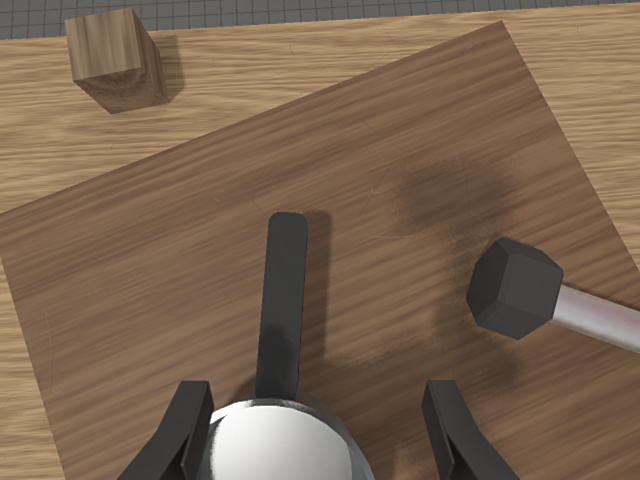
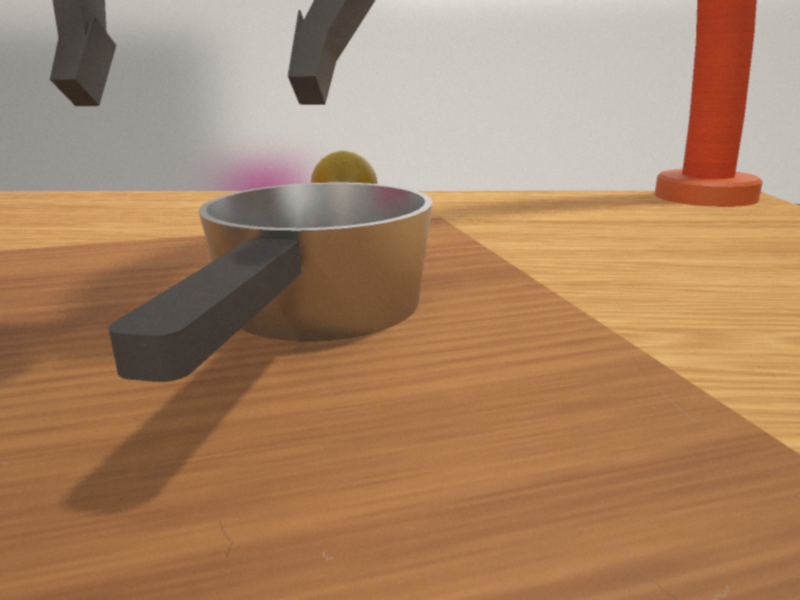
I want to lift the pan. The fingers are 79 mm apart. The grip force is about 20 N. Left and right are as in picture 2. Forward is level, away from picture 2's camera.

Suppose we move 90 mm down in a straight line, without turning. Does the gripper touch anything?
Yes
